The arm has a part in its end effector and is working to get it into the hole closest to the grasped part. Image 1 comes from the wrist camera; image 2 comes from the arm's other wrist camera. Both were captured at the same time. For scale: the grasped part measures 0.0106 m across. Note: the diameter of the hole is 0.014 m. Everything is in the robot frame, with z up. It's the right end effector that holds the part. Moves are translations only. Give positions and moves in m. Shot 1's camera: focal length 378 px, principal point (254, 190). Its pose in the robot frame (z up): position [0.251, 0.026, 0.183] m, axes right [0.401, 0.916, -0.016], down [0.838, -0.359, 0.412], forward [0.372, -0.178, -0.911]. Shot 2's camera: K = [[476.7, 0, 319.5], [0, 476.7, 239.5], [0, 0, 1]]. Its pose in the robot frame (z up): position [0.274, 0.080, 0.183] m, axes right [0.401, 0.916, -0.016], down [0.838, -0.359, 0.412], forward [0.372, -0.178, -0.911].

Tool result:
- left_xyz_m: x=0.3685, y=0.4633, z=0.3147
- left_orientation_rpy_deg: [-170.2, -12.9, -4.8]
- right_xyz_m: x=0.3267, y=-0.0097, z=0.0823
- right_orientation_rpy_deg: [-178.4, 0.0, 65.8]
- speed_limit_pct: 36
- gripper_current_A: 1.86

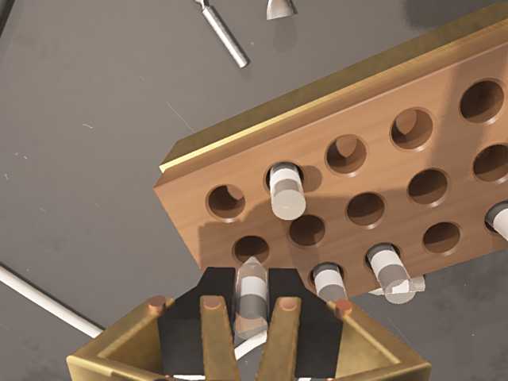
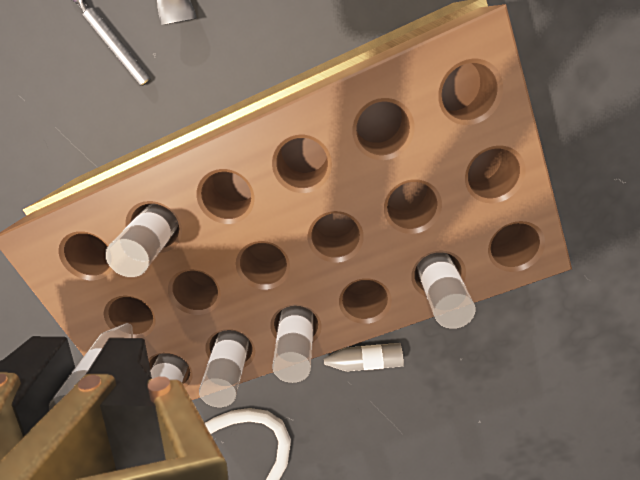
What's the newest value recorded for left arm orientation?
[-170.2, -12.9, -4.8]
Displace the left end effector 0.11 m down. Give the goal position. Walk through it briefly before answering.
Now at x=0.3685, y=0.4633, z=0.3147
Move by x=0.0000, y=0.0000, z=-0.1100
x: 0.3685 + 0.0000 = 0.3685
y: 0.4633 + 0.0000 = 0.4633
z: 0.3147 - 0.1100 = 0.2047
=> x=0.3685, y=0.4633, z=0.2047
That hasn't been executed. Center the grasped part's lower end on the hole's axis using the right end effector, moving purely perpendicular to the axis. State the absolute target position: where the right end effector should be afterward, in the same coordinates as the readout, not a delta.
x=0.3253, y=-0.0095, z=0.0823
